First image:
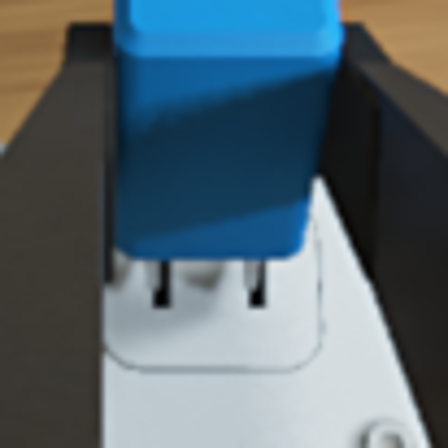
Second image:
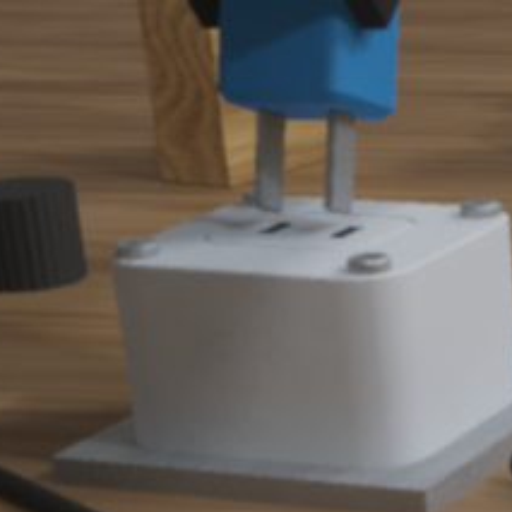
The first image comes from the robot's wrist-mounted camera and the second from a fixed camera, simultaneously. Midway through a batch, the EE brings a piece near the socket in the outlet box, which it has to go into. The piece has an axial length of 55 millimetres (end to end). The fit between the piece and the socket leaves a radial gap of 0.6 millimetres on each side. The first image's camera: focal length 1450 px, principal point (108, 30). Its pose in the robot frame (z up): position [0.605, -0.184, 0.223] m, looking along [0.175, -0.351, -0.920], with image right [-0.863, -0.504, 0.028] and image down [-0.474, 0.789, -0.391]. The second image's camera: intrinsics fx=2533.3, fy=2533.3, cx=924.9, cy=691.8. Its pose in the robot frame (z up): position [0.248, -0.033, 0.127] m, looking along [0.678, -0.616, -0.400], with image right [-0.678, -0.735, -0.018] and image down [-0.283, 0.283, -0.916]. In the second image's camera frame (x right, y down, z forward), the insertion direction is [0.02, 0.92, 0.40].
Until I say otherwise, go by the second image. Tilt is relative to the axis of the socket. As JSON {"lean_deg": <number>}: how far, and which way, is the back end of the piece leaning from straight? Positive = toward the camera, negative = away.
{"lean_deg": -18}
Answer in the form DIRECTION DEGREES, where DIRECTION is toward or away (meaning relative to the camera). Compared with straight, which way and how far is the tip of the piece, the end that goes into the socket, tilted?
toward 18
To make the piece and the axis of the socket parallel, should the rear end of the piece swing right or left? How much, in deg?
left, 9 degrees
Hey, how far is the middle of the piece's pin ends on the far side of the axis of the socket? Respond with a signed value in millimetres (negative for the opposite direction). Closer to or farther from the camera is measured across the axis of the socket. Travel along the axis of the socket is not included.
1.3
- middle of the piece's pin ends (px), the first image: (200, 270)
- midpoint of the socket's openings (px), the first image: (209, 280)
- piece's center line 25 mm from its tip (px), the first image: (209, 152)
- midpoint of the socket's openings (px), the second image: (310, 230)
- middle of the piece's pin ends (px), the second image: (302, 212)
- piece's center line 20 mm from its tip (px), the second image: (307, 85)
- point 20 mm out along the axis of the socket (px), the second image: (296, 104)
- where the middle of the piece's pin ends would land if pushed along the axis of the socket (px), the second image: (304, 228)
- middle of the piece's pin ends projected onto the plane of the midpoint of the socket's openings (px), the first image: (198, 275)
